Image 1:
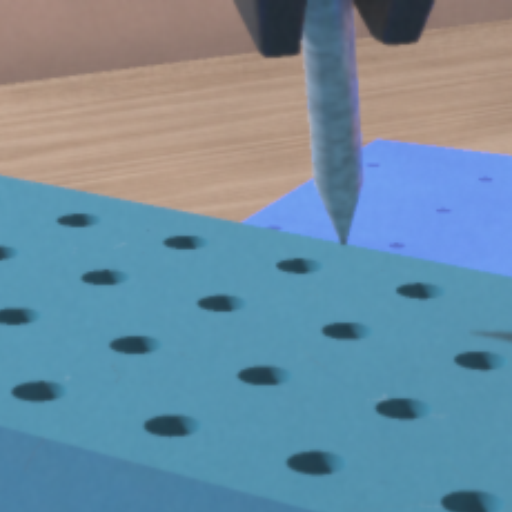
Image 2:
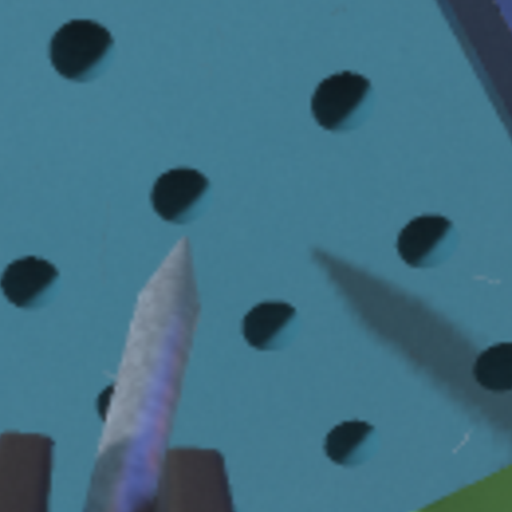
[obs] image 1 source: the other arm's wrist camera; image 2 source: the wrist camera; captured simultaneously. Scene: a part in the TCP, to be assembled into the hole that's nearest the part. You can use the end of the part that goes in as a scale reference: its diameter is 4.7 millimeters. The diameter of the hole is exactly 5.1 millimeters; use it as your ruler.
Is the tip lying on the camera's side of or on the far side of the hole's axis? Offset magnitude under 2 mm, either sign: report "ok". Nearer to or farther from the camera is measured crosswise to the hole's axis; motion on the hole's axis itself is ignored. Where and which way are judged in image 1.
ok
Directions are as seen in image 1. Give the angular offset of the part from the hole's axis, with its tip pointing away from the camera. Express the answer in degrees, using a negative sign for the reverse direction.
19
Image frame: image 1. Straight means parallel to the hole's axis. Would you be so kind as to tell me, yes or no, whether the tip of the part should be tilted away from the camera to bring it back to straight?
No
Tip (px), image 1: (343, 242)
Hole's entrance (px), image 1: (347, 331)
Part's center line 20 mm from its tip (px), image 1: (329, 57)
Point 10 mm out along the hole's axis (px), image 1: (349, 231)
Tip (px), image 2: (185, 240)
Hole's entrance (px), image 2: (181, 195)
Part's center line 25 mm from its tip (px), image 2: (123, 491)
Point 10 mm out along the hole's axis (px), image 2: (189, 257)
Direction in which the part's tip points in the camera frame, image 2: [0.20, -0.77, 0.60]
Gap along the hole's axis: 8.7 mm
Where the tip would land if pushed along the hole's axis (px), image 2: (179, 187)
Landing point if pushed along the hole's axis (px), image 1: (341, 328)
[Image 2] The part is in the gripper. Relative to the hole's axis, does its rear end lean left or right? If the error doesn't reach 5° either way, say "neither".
Left
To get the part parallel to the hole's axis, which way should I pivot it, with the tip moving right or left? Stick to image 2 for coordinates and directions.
Left
